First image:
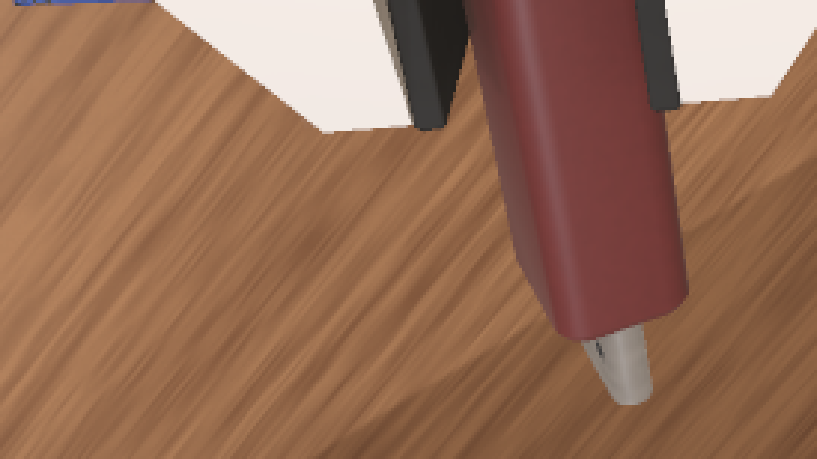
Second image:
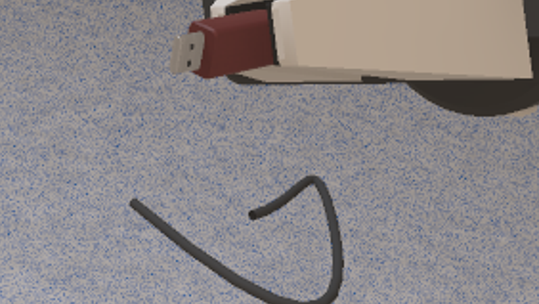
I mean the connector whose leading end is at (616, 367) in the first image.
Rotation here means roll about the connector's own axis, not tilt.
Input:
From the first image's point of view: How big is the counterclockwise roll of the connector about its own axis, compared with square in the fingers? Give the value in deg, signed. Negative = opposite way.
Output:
23
